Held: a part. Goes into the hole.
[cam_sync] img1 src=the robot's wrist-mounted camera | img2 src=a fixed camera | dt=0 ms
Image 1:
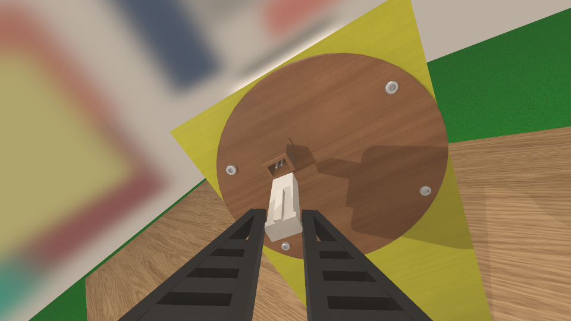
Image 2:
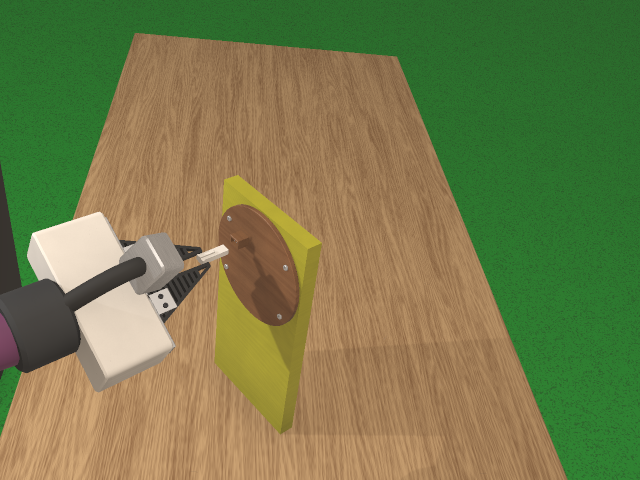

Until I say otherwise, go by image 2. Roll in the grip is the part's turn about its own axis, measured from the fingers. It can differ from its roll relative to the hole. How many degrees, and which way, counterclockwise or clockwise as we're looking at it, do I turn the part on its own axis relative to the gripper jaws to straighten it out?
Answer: 25 degrees clockwise

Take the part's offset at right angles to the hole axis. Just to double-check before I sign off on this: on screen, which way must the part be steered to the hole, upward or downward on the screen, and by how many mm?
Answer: Upward, 3 mm

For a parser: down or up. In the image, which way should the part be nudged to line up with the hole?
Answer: up

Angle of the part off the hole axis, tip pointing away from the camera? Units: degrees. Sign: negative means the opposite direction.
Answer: 0
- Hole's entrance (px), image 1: (278, 167)
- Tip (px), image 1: (285, 181)
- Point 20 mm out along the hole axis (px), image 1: (275, 193)
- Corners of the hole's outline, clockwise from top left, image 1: (267, 167), (284, 158), (290, 168), (273, 177)
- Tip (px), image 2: (225, 249)
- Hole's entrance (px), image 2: (233, 242)
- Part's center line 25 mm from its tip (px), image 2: (200, 259)
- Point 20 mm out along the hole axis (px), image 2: (214, 249)
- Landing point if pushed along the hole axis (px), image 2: (235, 245)
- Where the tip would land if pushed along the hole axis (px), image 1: (285, 170)
